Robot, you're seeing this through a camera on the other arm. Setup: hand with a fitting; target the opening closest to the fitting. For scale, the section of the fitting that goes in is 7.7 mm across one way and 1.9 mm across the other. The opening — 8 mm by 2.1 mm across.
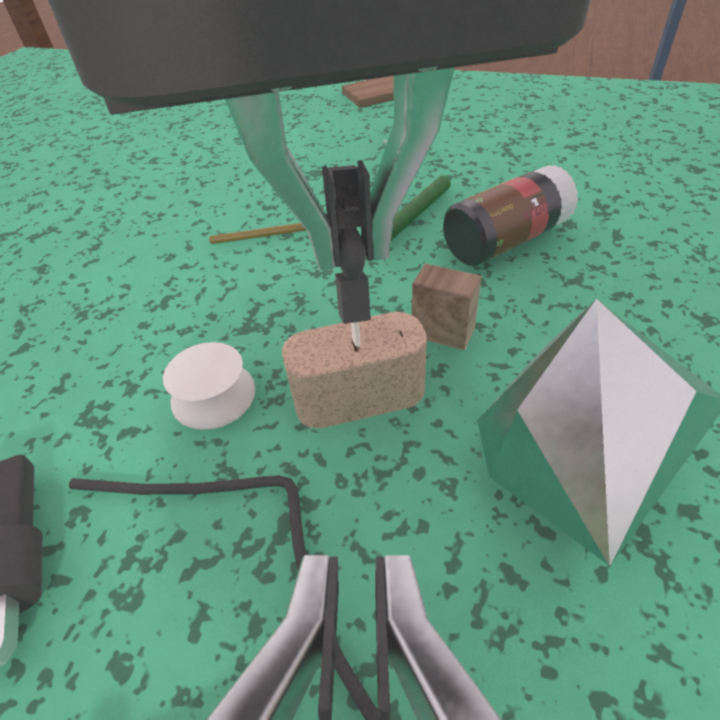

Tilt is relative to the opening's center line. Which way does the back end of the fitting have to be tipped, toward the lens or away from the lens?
Toward the lens
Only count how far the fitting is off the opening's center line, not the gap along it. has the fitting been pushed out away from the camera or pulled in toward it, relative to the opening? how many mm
pulled in toward the camera, 2.5 mm
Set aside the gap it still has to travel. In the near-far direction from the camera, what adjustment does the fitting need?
Move it farther from the camera.
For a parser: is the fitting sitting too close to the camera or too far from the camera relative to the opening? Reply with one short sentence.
It is too close to the camera.
